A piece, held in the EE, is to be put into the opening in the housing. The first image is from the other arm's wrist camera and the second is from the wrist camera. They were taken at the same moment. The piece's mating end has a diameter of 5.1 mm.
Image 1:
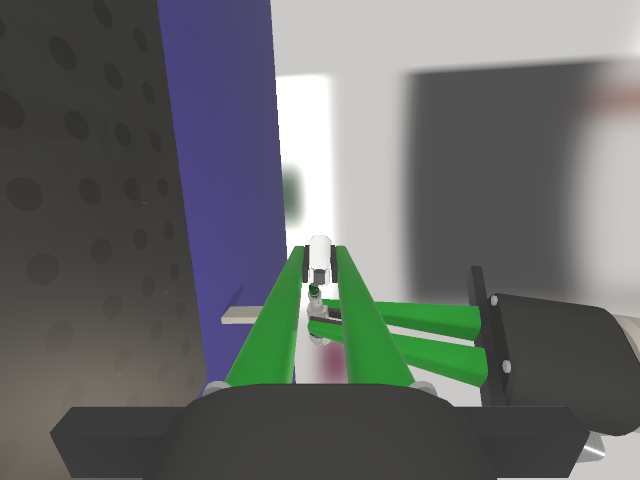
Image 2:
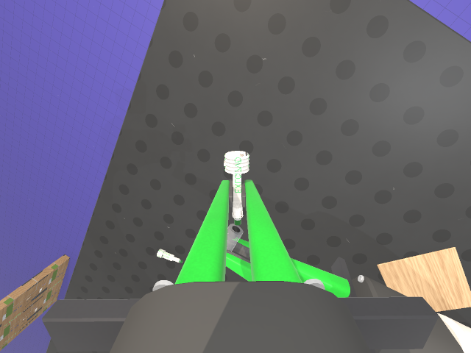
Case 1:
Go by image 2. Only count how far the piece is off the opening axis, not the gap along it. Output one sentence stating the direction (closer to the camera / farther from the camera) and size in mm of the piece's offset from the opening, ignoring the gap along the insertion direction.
The piece is 2.8 mm farther from the camera.
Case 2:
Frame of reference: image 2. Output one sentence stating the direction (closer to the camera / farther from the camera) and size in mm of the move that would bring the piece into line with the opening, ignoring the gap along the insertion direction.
Move it 2.8 mm closer to the camera.
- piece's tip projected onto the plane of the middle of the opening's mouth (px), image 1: [313, 281]
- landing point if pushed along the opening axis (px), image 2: [235, 226]
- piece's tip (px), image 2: [237, 223]
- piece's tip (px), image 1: [313, 286]
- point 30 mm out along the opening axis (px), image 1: [317, 334]
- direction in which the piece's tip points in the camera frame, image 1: [-0.09, -0.73, -0.68]
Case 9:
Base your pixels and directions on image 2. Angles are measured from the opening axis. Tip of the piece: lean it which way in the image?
Left
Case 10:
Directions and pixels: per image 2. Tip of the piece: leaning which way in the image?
Right
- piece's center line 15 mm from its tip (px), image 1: [316, 303]
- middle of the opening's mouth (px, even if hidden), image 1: [319, 282]
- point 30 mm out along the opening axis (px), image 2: [257, 193]
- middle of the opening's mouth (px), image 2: [236, 229]
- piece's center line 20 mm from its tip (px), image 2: [237, 197]
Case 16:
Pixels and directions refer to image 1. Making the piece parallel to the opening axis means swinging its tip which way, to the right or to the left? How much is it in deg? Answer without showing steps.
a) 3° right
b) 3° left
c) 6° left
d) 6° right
d
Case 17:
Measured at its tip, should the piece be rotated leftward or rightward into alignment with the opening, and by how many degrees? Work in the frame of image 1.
Rightward, 6°
